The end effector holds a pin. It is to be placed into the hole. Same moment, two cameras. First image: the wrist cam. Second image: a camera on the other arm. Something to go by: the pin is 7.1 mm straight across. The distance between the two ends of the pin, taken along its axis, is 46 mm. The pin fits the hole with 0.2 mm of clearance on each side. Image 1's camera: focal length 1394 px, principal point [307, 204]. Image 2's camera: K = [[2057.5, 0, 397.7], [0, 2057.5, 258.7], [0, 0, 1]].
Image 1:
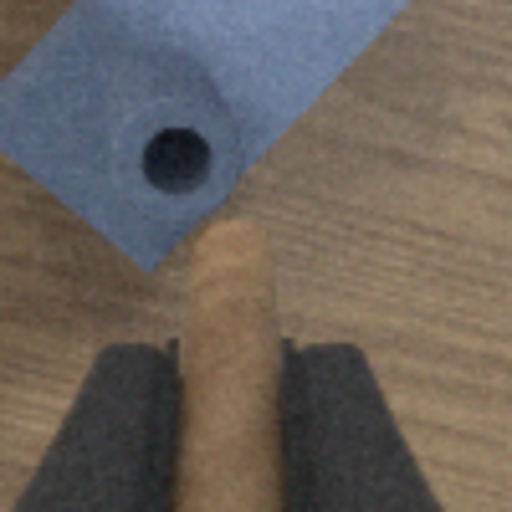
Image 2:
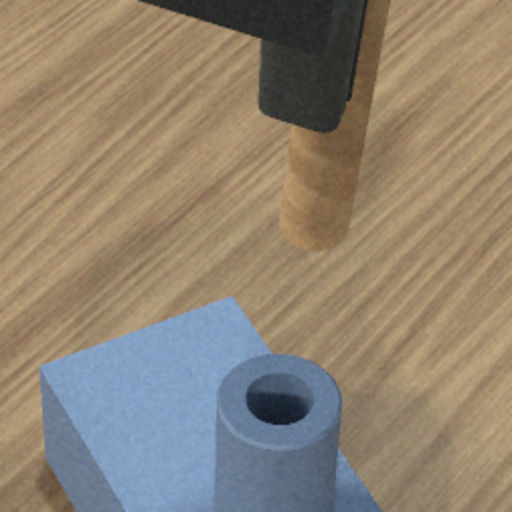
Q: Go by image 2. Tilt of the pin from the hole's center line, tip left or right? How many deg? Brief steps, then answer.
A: Tip at [314, 222]
10 mm back along its center line: [324, 161]
If it were straight, that would be at [319, 150]
The difference has a component of 5.5 px right
At about 10.34 px/mm, that's 5.5 / 10.34 = 0.5 mm
Its tail end leans asin(0.5 / 10) = 3° that way, so its tip points left
=> Left, 3 degrees
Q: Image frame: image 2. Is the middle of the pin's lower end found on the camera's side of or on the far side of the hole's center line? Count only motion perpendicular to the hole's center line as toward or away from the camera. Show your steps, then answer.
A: Image 2: tip at [314, 222], hole at [279, 398]
Image 1: tip at [234, 256], hole at [177, 161]
Let g be the gap along the axis, d the offset away from image 2's camera, and s the offset to the right in image 2
s ≈ 2.4 mm
In image 2 it looks 17.8 mm out along the axis: 0.64 g + 0.77 d - 0.01 s = 17.8
In image 1 it looks 2.5 mm across the axis (right is positive): 1.0 d + 0.02 s = 2.5
Solving: g = 24.9 mm, d = 2.5 mm
=> Far side
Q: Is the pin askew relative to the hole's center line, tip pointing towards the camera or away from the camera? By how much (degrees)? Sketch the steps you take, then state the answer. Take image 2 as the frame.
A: If it were straight, the pin would be seen about 45° from end-on
It's seen about 37° from end-on
Its tail end leans 45 - 37 = 8° towards the camera, so its tip points away from the camera
=> Away, 8 degrees
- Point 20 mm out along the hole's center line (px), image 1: [194, 222]
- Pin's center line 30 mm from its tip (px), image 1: [230, 443]
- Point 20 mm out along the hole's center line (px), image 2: [286, 271]
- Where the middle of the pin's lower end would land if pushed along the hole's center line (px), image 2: [303, 382]
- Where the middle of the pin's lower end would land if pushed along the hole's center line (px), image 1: [207, 176]
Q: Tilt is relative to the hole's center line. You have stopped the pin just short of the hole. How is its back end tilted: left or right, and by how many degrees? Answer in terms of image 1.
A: Left, 8°
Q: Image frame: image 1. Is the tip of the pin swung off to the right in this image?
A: Yes.
